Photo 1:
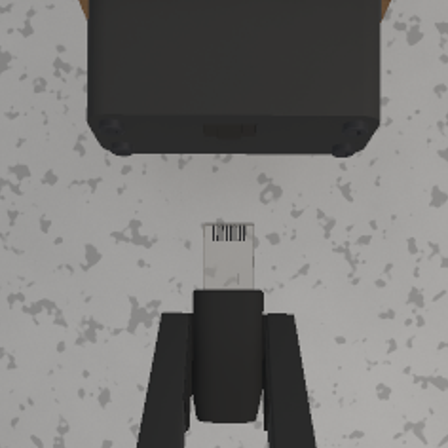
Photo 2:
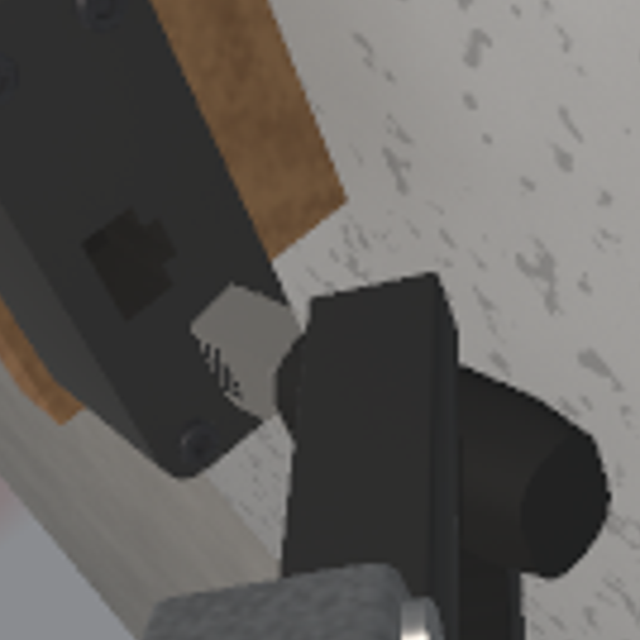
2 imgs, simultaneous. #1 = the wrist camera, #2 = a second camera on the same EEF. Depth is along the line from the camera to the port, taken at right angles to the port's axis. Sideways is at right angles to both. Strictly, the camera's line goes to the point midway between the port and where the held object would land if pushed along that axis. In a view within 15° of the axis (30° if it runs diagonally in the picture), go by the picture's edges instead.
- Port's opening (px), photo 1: (229, 130)
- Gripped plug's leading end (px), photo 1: (229, 224)
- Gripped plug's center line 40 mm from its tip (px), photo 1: (226, 394)
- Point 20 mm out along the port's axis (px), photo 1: (228, 216)
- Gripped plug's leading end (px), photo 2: (229, 343)
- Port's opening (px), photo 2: (128, 265)
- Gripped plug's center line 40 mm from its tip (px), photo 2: (516, 482)
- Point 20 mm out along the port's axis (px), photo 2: (225, 331)
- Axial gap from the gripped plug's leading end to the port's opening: 22 mm
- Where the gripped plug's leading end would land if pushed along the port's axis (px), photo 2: (122, 269)
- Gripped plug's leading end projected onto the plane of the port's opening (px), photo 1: (229, 129)

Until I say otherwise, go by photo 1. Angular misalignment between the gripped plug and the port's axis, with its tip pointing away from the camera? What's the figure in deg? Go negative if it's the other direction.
-7

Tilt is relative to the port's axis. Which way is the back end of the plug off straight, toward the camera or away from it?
Away from the camera, by 7°.

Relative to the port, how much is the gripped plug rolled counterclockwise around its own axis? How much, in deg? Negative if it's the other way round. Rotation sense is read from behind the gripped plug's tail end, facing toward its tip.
0

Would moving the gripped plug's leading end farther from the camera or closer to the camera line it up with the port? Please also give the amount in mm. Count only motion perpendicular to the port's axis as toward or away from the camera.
Farther, 1 mm

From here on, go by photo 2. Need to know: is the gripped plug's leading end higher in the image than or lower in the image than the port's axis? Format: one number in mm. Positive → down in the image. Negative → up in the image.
1
